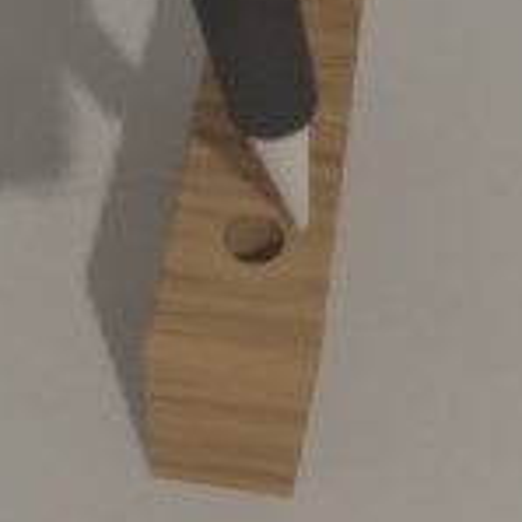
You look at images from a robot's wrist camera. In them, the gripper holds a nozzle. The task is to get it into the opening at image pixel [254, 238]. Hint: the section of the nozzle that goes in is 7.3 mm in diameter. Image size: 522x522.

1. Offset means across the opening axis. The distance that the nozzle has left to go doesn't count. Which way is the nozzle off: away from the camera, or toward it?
away
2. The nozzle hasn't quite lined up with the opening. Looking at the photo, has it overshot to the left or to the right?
It has overshot to the right.
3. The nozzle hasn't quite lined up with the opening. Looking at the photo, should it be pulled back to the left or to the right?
It should be pulled back to the left.
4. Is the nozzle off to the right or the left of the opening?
It's off to the right.
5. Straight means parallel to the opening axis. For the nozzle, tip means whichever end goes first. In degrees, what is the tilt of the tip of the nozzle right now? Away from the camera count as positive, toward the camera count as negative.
+9°
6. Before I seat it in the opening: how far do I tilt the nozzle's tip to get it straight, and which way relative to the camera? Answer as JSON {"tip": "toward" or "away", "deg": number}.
{"tip": "toward", "deg": 9}
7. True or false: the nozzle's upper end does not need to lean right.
false
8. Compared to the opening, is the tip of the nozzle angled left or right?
Right.
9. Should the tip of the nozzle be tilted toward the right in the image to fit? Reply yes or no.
no
